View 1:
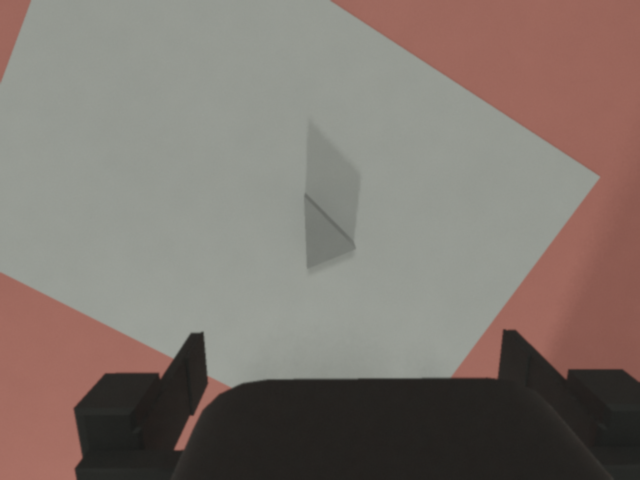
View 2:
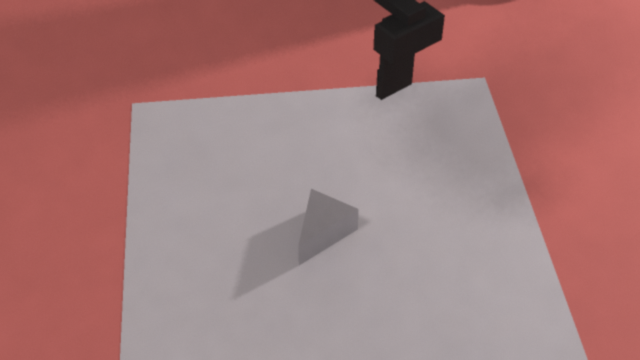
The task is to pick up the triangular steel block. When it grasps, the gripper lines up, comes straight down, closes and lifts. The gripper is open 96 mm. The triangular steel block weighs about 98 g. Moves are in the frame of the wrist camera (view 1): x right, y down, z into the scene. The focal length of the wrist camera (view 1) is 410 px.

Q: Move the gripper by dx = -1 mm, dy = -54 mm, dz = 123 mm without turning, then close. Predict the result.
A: It's held firmly, and lifts cleanly.

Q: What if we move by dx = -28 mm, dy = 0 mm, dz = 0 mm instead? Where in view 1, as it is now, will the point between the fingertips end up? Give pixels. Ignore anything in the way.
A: [268, 356]

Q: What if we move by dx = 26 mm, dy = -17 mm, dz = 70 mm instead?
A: [393, 282]

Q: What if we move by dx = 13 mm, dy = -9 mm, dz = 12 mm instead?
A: [386, 321]

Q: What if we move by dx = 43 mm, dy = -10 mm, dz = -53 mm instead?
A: [593, 381]

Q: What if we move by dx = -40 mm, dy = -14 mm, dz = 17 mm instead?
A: [240, 305]

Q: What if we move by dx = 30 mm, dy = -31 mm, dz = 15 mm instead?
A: [430, 259]

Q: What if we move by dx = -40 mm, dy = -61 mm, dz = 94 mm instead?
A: [267, 199]
